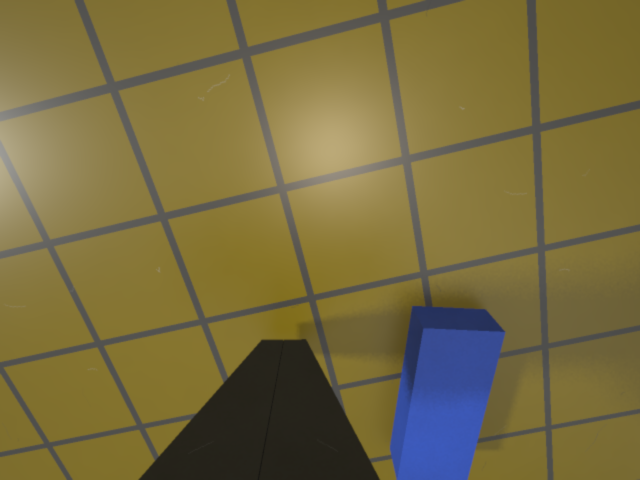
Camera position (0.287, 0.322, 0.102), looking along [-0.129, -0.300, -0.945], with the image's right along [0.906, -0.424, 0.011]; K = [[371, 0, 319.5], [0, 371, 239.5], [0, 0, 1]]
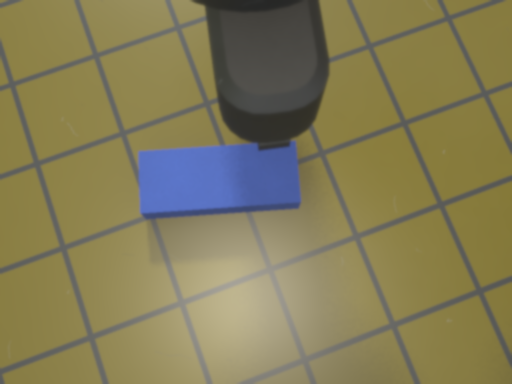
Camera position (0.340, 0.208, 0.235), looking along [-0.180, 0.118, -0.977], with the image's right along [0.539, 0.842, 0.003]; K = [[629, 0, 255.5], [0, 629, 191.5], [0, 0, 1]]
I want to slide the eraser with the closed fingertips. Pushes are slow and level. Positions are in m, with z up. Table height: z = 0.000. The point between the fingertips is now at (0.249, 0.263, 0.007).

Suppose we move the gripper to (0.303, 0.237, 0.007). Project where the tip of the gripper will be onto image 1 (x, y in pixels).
(479, 354)

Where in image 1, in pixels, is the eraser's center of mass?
(440, 397)

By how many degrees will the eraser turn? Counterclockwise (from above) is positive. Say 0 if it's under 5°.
-44
